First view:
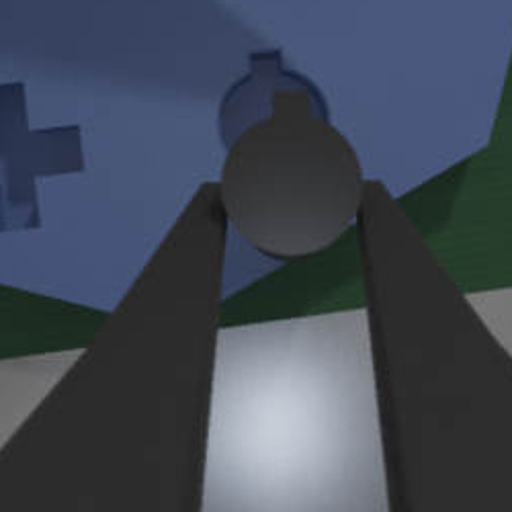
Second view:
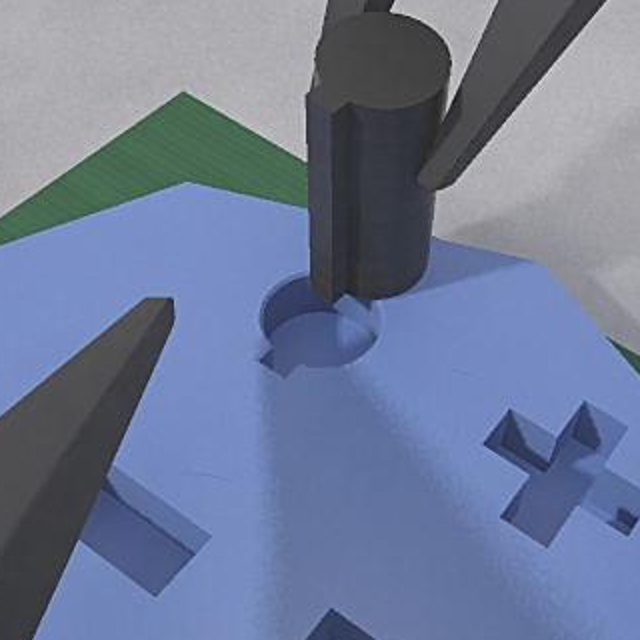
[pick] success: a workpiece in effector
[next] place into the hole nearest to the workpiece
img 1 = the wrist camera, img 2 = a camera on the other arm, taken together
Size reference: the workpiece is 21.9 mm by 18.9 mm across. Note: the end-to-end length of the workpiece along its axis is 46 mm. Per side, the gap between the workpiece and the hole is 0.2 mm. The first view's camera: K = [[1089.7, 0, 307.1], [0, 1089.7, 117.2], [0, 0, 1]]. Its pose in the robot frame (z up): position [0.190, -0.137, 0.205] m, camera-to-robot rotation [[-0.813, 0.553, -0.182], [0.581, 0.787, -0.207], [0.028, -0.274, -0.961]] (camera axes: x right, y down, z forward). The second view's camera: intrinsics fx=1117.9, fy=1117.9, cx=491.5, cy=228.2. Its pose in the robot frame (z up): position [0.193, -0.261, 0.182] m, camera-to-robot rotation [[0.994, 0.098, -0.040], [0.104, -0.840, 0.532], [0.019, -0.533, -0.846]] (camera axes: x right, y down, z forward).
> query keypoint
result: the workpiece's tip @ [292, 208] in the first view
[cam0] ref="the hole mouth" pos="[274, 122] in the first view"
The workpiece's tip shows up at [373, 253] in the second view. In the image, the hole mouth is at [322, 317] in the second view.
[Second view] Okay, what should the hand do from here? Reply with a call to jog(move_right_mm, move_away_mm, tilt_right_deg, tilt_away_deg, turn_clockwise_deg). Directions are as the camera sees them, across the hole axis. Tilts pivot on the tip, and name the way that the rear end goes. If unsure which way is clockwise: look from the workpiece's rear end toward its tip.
jog(-7.7, -13.2, 2, 6, -7)

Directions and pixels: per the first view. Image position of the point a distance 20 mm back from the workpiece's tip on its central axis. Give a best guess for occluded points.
[292, 199]

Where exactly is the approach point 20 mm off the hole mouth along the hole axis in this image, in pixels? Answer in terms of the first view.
[277, 115]

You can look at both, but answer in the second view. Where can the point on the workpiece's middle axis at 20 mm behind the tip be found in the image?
[377, 179]

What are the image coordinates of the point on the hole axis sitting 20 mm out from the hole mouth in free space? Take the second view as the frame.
[326, 235]

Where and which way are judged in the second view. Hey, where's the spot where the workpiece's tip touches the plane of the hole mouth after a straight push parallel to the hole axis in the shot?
[373, 258]

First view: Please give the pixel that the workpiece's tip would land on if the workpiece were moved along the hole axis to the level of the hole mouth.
[291, 207]

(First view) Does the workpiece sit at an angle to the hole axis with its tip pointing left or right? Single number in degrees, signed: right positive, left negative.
3

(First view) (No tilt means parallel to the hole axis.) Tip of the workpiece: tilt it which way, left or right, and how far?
3° to the left

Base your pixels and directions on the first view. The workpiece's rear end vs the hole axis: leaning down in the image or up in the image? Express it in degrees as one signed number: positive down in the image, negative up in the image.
-5

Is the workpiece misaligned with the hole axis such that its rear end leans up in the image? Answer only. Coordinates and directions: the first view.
yes
